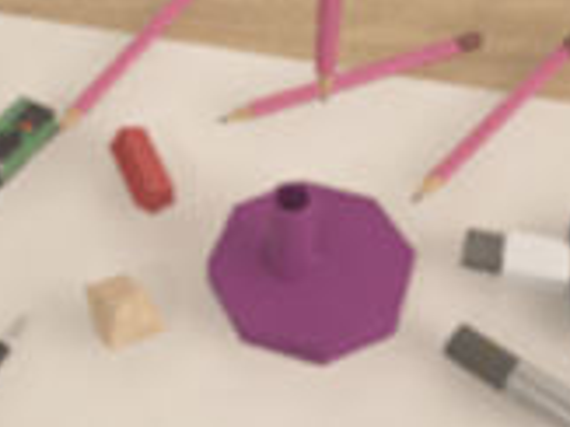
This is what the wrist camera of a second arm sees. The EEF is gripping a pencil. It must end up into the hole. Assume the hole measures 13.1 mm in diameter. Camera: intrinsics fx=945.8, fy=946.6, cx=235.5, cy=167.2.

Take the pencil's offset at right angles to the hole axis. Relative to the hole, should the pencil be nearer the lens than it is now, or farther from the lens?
Nearer

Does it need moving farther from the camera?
No.

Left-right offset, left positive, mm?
-9.7 mm

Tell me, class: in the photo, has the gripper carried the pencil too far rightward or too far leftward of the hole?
It has carried it too far rightward.
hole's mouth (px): [291, 197]
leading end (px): [323, 102]
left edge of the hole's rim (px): [273, 196]
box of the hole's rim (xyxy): [273, 184, 310, 211]
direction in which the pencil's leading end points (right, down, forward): [0.02, 0.68, 0.73]
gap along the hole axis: 19.1 mm
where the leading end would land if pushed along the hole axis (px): [321, 140]
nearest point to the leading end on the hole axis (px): [292, 160]
